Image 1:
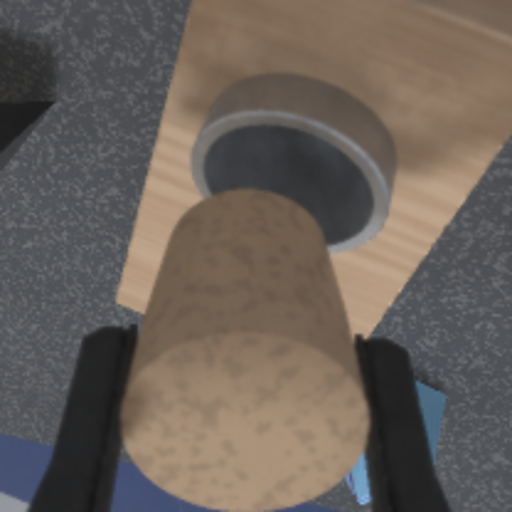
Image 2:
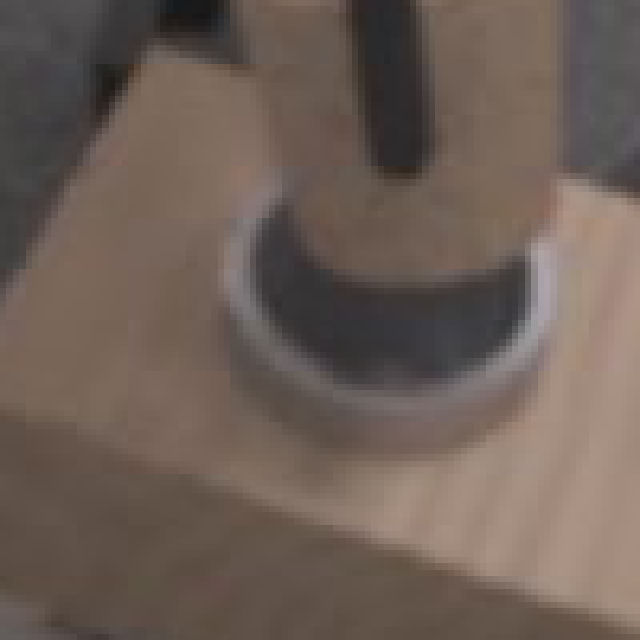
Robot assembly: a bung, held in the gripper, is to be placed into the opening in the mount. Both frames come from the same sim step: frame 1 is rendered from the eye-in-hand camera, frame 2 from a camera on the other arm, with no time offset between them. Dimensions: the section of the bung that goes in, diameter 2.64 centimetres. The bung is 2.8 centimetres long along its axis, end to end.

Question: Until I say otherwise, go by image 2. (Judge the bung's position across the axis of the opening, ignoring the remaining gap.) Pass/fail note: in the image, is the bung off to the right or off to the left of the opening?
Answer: Off to the right
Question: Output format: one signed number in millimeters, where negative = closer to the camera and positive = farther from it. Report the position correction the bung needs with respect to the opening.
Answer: 2.8
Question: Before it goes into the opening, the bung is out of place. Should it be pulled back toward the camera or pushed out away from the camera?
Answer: Pushed out
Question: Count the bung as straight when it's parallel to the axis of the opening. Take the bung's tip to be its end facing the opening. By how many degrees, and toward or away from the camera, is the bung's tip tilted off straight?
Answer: 15 degrees, toward the camera.
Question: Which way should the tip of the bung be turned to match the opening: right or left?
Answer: Left
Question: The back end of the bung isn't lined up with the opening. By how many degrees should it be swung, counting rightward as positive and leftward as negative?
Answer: +15°
